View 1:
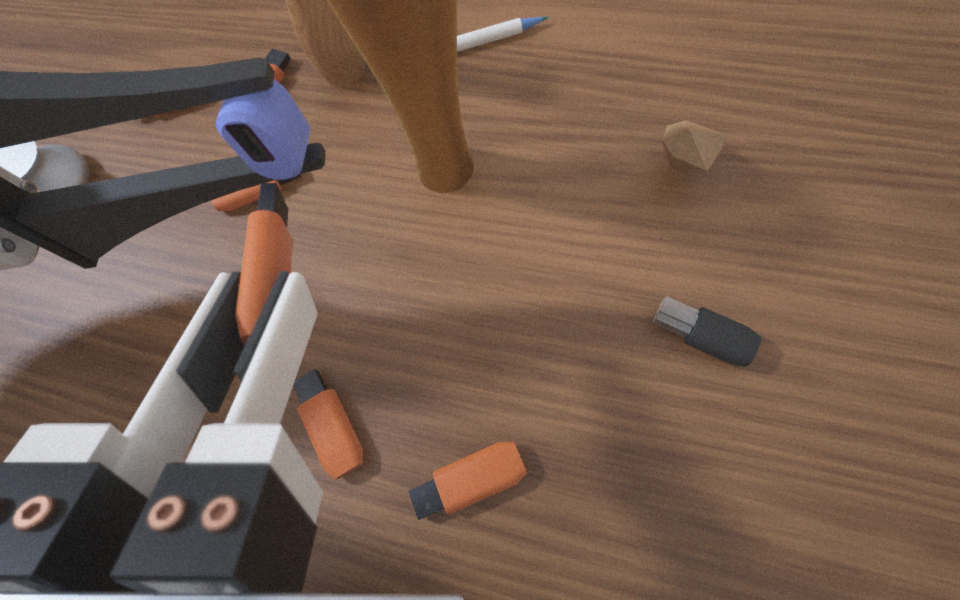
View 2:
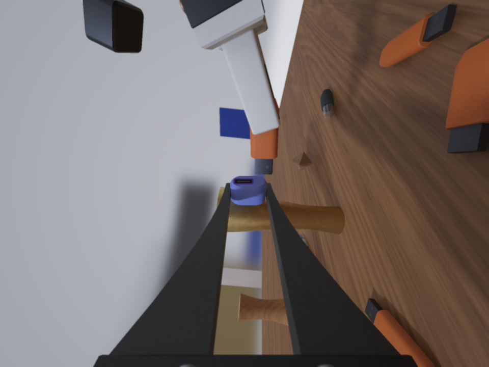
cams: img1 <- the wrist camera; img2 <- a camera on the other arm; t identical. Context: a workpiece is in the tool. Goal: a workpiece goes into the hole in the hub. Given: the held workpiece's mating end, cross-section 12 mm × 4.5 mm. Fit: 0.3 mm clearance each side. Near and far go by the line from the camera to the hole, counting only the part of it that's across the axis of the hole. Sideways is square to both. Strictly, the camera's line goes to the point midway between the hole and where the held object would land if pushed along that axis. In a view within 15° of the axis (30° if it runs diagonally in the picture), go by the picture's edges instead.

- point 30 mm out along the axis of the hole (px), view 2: [243, 142]
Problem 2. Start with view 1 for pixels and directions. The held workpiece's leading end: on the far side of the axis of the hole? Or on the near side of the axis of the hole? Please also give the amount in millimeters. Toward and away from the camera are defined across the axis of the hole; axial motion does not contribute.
far side, 11 mm
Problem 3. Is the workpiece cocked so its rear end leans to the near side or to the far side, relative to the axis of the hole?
near side
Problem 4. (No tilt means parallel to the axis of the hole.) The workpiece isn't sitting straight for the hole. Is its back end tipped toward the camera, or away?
Toward
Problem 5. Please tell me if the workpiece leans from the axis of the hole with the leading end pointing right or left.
left
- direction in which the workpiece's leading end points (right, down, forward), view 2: [0.04, 0.89, 0.45]
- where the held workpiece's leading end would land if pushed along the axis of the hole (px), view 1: [279, 177]
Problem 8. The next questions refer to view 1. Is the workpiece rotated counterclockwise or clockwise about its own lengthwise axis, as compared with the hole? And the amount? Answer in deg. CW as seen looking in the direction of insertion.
clockwise, 13 deg
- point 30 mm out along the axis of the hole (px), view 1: [223, 237]
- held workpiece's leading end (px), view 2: [263, 173]
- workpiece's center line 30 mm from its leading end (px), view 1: [266, 283]
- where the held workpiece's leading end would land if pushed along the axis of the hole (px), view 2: [263, 181]
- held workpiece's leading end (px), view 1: [275, 196]
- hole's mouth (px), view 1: [251, 143]
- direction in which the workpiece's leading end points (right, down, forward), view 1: [-0.12, -0.89, 0.45]
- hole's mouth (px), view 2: [243, 181]
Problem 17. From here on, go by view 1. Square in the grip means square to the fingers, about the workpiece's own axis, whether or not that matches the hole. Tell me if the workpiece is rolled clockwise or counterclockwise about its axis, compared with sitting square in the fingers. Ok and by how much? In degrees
clockwise, 5 deg
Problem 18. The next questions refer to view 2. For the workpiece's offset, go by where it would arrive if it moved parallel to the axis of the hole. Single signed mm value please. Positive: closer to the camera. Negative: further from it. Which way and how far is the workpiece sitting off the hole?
-1
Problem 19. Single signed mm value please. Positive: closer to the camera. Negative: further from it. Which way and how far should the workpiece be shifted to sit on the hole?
1
